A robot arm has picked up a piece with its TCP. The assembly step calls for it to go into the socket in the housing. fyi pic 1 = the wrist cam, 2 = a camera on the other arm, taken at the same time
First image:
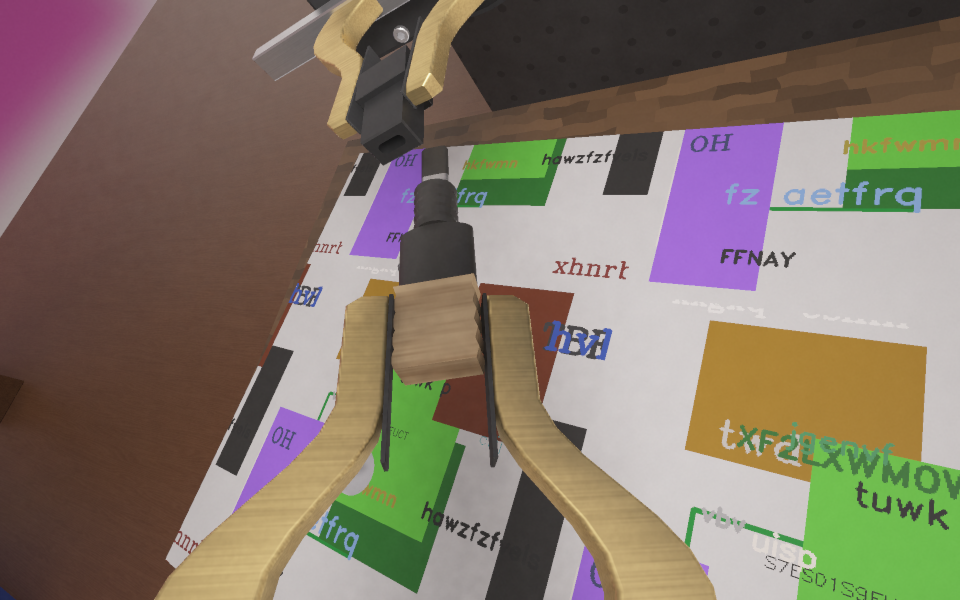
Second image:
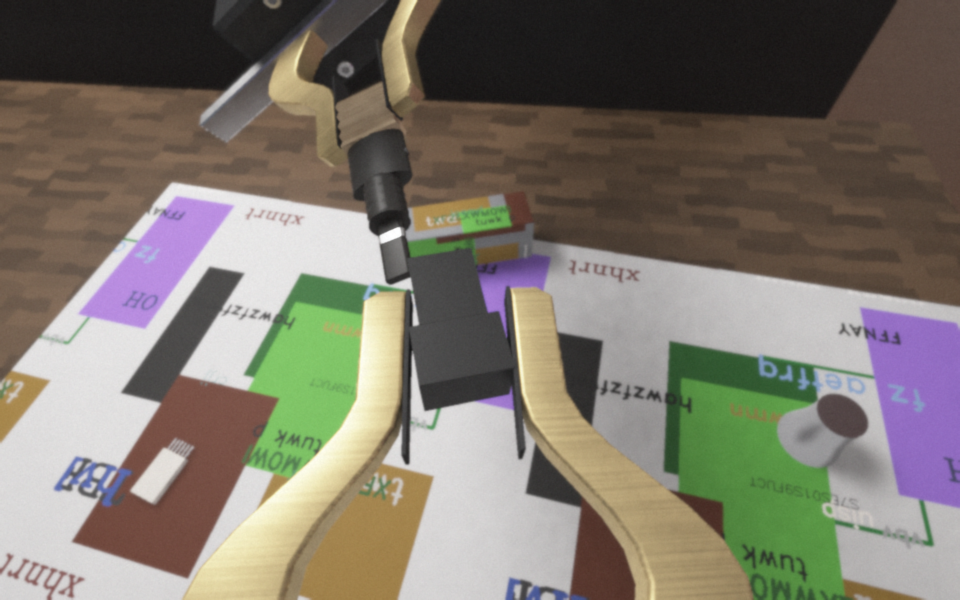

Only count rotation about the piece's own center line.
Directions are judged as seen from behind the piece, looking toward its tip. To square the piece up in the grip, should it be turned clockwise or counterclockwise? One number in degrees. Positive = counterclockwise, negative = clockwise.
-14
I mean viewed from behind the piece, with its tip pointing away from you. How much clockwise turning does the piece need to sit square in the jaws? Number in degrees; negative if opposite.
14
